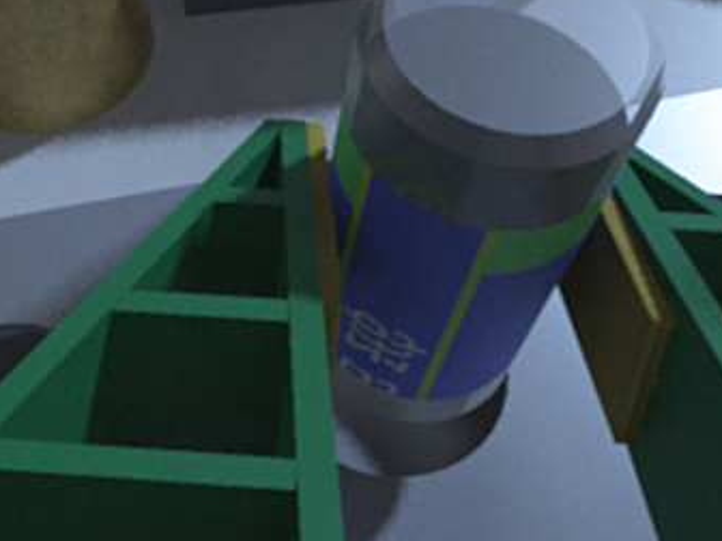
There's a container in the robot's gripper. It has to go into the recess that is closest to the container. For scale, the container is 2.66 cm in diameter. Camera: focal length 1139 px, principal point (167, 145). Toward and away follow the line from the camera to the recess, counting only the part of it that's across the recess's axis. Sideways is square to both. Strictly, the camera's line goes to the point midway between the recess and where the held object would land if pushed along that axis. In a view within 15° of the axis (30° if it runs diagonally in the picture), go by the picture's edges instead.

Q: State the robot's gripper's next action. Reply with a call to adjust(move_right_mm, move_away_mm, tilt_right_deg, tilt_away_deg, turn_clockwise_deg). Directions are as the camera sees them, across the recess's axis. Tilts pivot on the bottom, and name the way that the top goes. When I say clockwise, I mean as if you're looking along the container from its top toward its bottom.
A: adjust(-0.8, 0.5, 0, 0, 0)
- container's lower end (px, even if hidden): (404, 328)
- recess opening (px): (387, 359)
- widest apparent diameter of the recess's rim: 246 px
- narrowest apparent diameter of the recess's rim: 215 px
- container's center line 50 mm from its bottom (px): (493, 87)
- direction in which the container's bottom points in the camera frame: [0.01, 0.58, 0.82]
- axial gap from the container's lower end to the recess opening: 11.1 mm
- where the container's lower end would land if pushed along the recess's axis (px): (391, 365)
